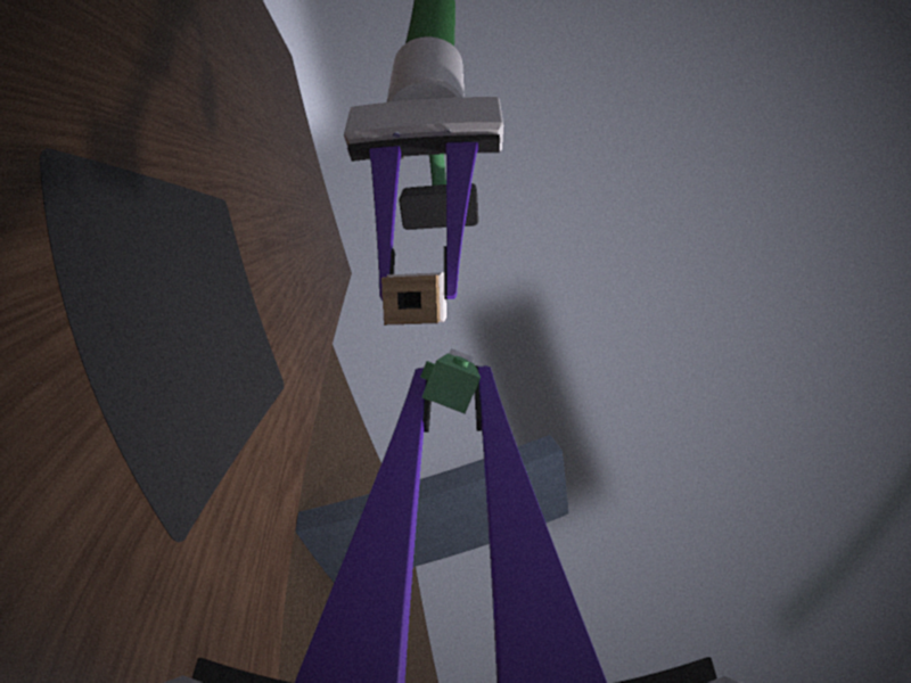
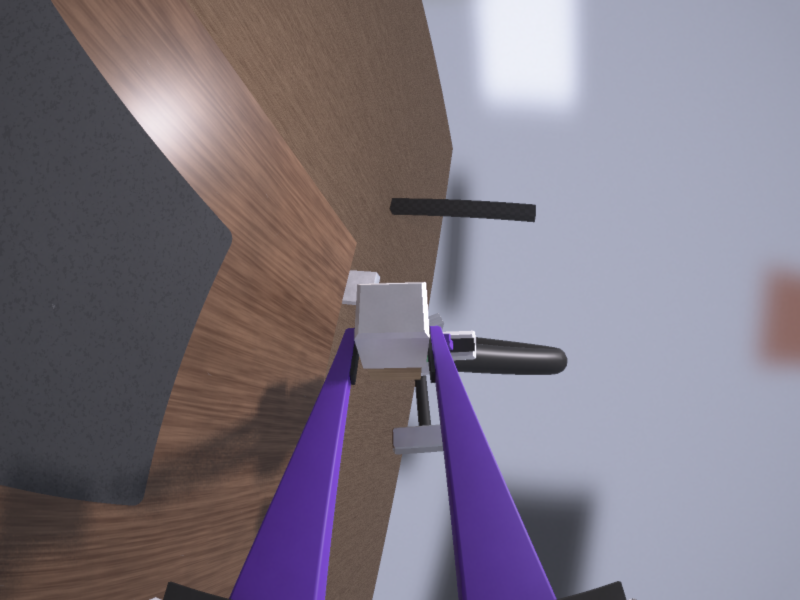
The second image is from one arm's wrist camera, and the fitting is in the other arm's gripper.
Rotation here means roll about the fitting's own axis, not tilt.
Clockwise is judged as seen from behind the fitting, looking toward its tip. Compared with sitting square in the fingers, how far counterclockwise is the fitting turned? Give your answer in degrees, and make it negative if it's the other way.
-23

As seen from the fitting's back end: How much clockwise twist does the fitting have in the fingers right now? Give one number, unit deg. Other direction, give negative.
23
